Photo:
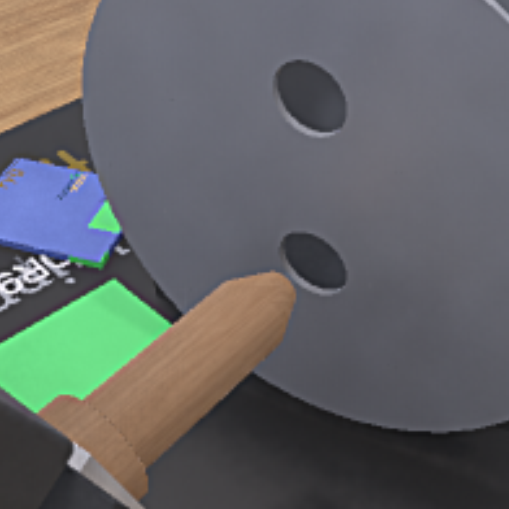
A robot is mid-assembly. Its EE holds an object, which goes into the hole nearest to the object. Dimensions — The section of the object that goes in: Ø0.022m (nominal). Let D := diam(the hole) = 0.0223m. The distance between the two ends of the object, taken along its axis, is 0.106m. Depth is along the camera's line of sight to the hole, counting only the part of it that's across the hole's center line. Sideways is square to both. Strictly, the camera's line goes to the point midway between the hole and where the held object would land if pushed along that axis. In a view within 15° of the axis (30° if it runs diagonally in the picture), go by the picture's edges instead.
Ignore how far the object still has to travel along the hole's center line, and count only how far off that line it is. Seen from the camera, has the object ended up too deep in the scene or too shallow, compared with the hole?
Too shallow
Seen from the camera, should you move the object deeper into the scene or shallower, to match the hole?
Deeper
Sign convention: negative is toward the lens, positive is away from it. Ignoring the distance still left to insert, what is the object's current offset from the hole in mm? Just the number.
-3.9
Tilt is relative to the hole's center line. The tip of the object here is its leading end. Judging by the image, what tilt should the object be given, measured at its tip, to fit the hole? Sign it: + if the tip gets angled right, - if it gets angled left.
-6°
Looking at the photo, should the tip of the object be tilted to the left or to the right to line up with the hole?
To the left.
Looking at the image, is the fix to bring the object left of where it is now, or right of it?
The fix is to bring it right.
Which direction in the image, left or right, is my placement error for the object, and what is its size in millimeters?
Left, 2.3 mm
